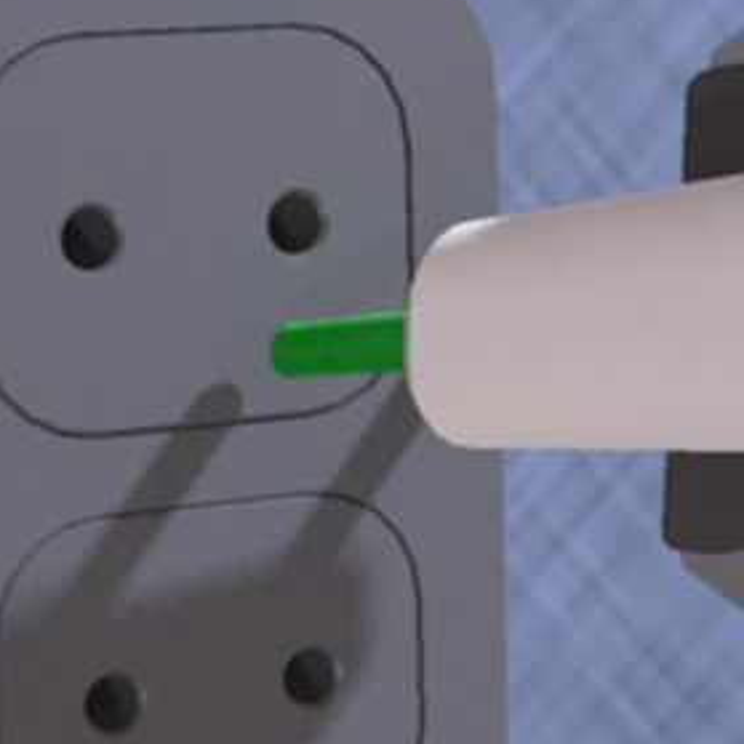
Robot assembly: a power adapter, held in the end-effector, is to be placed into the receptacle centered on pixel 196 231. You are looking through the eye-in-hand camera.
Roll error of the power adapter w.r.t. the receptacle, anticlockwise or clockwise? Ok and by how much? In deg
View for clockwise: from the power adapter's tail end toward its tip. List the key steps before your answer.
Across its tip, its midline runs from [372, 322] to [372, 371]
Matched to the receptacle, that would run from [371, 322] to [373, 371]
So it's rolled about 2° clockwise
Answer: 2° clockwise

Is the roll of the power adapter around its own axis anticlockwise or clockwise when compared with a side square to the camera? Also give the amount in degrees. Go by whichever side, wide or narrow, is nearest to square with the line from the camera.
1° clockwise

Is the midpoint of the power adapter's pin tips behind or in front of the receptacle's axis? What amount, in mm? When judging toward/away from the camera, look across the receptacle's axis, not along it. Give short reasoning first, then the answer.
Tip at [372, 346], receptacle at [196, 231]
Gap along the axis ≈ 1.7 mm
Pushed straight in, it lands at [356, 348]
Its miss has a component of 149.3 px away from the viewer
Scale that way ≈ 10.62 px/mm
Offset = 149.3 / 10.62 = 14.1 mm
Answer: 14.1 mm behind

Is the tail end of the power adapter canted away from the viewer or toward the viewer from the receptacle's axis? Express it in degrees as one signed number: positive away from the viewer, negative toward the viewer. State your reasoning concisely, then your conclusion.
If it were straight, the power adapter would be seen about 42° from end-on
It's seen about 50° from end-on
Its tail end leans 50 - 42 = 8° away from the viewer, so its tip points toward the viewer
Answer: 8

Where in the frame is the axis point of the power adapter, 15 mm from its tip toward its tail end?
[564, 331]

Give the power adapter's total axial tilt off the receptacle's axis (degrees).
8
